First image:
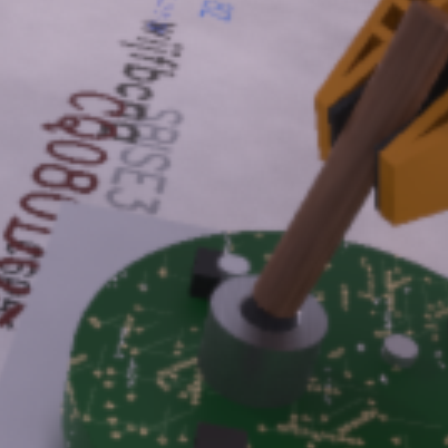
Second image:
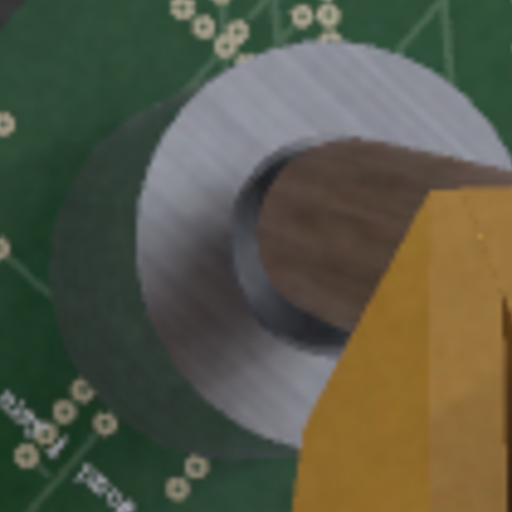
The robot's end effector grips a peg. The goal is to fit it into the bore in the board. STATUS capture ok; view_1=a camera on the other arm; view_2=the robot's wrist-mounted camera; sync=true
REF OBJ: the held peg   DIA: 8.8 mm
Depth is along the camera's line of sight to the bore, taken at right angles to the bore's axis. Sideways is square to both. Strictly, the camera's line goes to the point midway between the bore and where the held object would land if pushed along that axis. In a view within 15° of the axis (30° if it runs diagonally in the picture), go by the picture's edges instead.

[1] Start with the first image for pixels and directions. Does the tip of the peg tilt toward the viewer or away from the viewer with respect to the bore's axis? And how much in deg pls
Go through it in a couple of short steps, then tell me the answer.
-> If it were straight, the peg would be seen about 54° from end-on
It's seen about 62° from end-on
Its rear end leans 62 - 54 = 8° away from the viewer, so its tip points toward the viewer
Final answer: 8 degrees toward
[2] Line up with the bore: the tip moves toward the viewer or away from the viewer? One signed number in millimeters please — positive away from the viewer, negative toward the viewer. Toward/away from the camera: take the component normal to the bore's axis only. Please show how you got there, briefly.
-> The first image: tip at (272, 303), bore at (269, 311)
The second image: tip at (343, 227), bore at (335, 245)
Let g be the gap along the axis, d the offset away from the first image's camera, and s the offset to the right in the first image
s ≈ 0.2 mm
In the first image it looks 1.4 mm out along the axis: 0.81 g + 0.59 d = 1.4
In the second image it looks -0.7 mm across the axis (down is positive): 0.9 d + 0.43 s = -0.7
Solving: g = 2.4 mm, d = -0.9 mm
Final answer: +0.9
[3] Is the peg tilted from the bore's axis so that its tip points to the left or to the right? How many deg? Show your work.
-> Tip at (272, 303)
50 mm back along its center line: (420, 46)
If it were straight, that would be at (343, 29)
The difference has a component of 81.0 px to the right
At about 6.71 px/mm, that's 81.0 / 6.71 = 12.1 mm
Its rear end leans asin(12.1 / 50) = 14° that way, so its tip points to the left
Final answer: 14 degrees left
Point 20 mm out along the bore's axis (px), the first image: (296, 212)
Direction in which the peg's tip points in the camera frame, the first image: [-0.33, 0.80, 0.50]
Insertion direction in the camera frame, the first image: [-0.06, 0.84, 0.54]
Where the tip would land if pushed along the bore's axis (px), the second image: (321, 233)
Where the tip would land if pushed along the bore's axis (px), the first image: (269, 314)
